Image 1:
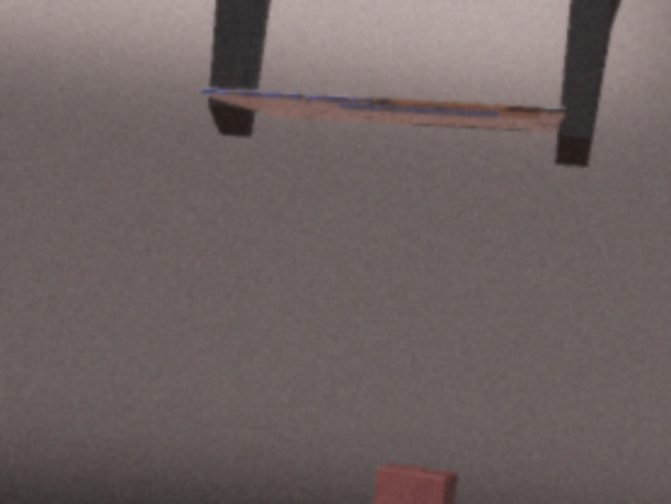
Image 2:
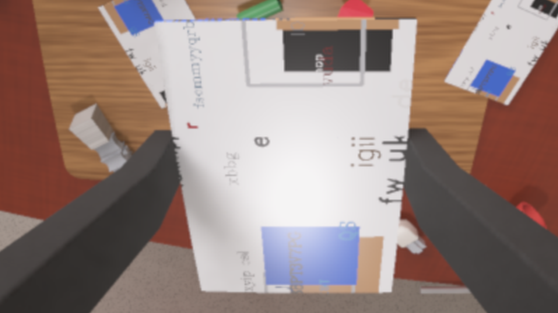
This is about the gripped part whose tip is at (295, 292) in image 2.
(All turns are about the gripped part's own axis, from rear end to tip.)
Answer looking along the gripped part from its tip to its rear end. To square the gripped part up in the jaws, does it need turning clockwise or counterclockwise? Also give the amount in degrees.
Clockwise, 2°
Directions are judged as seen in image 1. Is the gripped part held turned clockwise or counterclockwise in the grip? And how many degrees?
Counterclockwise, 2°
